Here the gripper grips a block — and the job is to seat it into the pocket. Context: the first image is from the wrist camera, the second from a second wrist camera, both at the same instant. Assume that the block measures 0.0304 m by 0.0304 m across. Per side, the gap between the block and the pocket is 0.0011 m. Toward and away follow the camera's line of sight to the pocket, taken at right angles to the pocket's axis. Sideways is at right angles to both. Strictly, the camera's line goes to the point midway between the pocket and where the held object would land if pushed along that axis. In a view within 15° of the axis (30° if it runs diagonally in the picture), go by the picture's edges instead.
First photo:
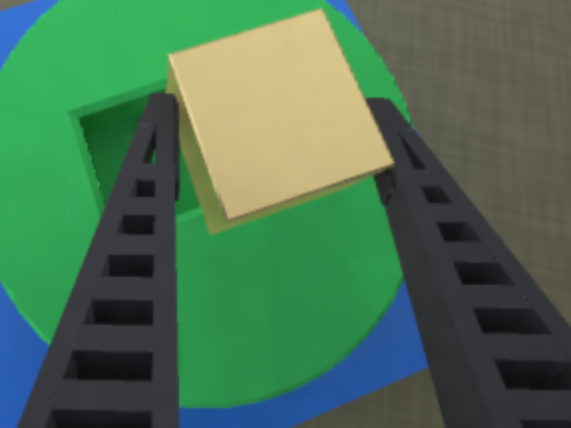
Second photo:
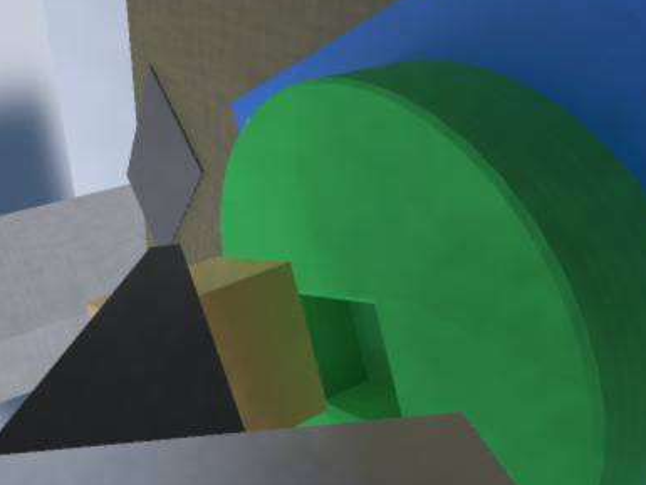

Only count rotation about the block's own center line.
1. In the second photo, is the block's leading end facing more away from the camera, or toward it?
Away

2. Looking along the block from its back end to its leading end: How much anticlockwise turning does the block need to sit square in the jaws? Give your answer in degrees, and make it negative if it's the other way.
-18.8
